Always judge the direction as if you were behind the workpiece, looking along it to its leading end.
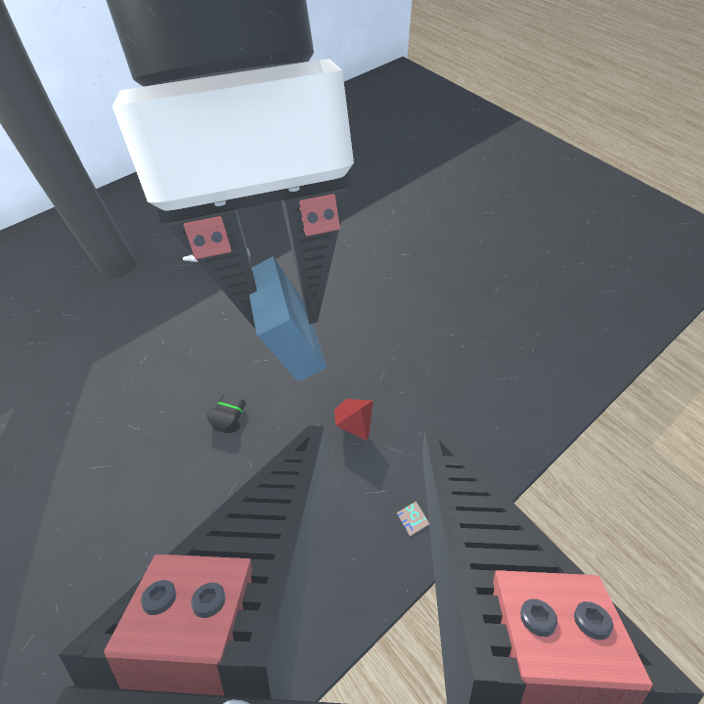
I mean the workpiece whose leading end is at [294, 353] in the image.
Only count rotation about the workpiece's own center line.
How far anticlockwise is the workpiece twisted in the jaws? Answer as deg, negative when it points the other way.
-18
